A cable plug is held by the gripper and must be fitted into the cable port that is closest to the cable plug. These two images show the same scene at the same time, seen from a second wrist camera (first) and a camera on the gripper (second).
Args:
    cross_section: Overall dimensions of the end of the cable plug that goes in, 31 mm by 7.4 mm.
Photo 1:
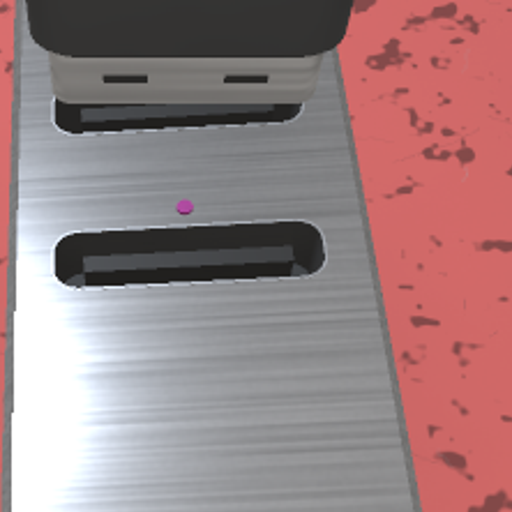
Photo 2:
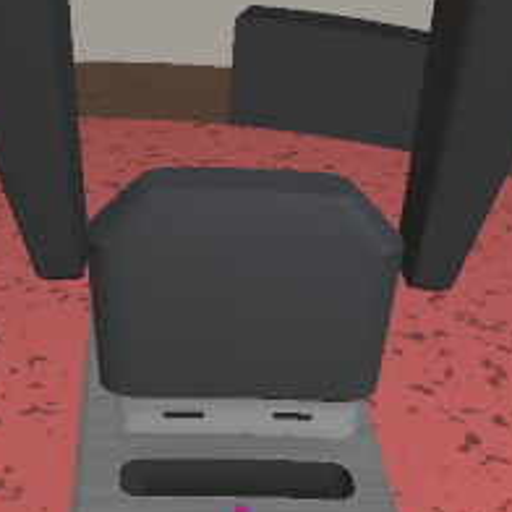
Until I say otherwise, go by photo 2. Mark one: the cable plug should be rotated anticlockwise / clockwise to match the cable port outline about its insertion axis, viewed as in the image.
anticlockwise
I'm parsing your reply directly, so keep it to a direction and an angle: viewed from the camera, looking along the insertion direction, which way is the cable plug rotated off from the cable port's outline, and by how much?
clockwise 2.1°
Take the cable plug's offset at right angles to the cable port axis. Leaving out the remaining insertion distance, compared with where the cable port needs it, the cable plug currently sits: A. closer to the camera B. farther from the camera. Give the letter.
B
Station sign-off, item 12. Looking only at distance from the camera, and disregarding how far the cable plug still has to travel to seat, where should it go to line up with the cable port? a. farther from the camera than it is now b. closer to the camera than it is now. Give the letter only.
b
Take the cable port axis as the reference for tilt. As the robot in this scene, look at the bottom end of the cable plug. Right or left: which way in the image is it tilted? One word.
right
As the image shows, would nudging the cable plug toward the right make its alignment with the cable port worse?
No
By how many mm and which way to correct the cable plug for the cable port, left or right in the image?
1.0 mm right
